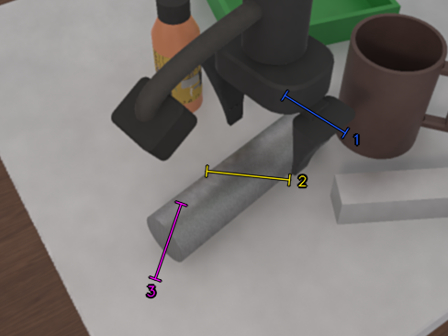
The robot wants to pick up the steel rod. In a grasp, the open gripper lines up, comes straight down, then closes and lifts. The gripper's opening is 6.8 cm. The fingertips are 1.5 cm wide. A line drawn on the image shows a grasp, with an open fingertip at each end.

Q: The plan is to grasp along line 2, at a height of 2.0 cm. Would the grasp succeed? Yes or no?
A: No
